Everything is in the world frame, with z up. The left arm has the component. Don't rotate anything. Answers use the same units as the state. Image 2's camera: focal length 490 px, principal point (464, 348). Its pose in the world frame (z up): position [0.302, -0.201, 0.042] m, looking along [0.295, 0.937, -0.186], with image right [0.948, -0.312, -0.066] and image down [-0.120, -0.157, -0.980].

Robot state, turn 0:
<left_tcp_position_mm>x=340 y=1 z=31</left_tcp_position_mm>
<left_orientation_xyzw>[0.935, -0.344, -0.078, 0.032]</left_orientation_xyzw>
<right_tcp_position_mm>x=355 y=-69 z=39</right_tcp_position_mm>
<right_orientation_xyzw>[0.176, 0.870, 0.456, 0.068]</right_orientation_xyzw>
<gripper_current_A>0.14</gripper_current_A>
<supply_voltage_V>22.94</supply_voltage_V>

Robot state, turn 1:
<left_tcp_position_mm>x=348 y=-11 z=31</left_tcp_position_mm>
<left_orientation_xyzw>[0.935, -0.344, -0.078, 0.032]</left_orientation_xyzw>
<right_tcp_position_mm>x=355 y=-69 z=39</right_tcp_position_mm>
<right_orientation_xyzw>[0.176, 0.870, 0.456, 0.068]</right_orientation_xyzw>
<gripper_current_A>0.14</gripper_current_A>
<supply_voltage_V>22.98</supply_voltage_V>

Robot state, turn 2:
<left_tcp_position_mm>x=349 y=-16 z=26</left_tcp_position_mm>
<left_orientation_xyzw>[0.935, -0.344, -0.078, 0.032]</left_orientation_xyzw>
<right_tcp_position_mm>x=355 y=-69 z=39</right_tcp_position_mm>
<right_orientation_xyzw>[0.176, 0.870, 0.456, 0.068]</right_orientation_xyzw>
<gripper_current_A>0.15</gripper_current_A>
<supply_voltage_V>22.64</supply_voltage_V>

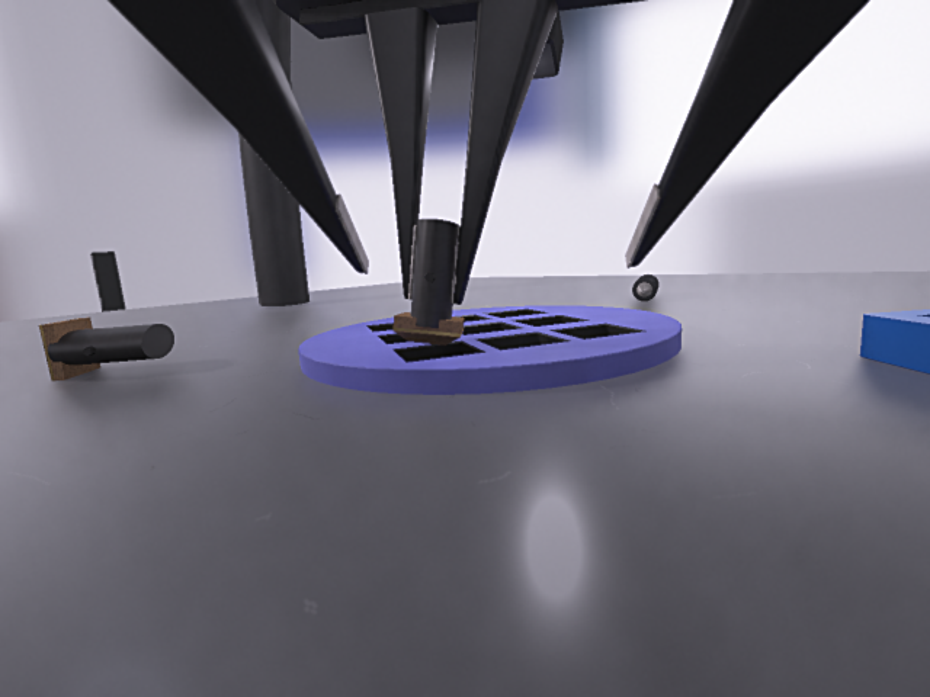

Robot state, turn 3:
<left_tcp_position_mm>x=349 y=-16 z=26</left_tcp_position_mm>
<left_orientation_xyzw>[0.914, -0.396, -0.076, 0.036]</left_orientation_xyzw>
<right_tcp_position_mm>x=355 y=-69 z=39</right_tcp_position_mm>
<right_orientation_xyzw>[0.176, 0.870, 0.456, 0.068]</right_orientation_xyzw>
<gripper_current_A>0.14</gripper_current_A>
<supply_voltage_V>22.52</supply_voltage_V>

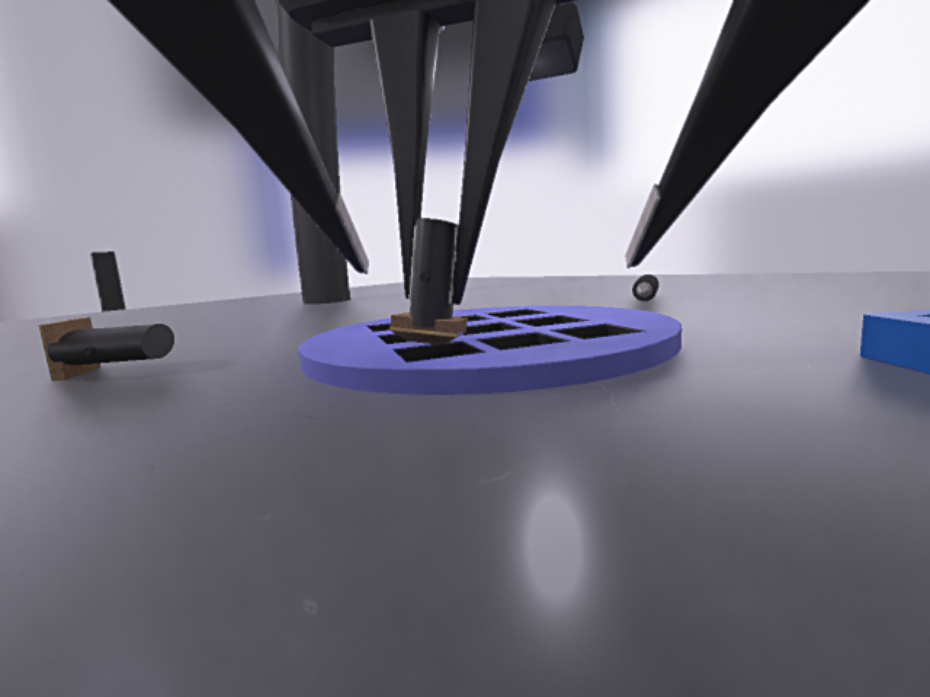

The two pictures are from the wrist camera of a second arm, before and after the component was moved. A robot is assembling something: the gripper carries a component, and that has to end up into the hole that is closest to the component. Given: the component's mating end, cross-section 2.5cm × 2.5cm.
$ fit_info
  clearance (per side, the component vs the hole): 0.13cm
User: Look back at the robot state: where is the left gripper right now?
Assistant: x=349 y=-16 z=26
